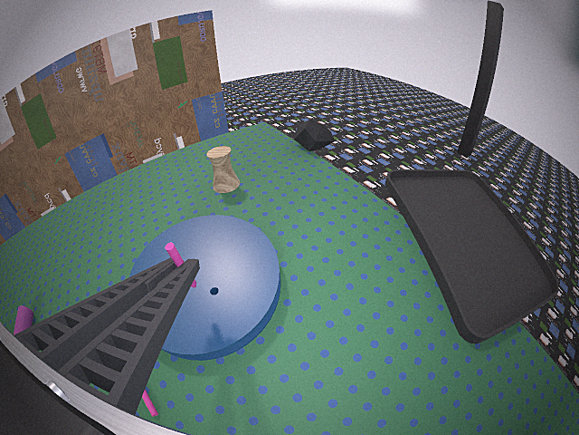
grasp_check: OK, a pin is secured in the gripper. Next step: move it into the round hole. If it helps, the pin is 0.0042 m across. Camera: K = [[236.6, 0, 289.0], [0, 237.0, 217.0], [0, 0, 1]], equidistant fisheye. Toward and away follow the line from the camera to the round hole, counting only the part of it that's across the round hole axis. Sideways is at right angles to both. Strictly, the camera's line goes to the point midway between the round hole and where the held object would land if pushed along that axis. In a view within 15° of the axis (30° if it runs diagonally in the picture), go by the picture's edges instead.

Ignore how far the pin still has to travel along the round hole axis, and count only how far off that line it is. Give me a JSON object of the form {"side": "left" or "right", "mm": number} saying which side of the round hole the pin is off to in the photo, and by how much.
{"side": "left", "mm": 7.9}
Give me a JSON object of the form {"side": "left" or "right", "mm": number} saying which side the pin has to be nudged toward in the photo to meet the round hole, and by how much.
{"side": "right", "mm": 7.9}
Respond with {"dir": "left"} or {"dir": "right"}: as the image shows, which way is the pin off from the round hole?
{"dir": "left"}
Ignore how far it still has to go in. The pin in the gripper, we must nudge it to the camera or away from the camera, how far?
Away from the camera, 4.2 mm.
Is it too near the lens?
Yes
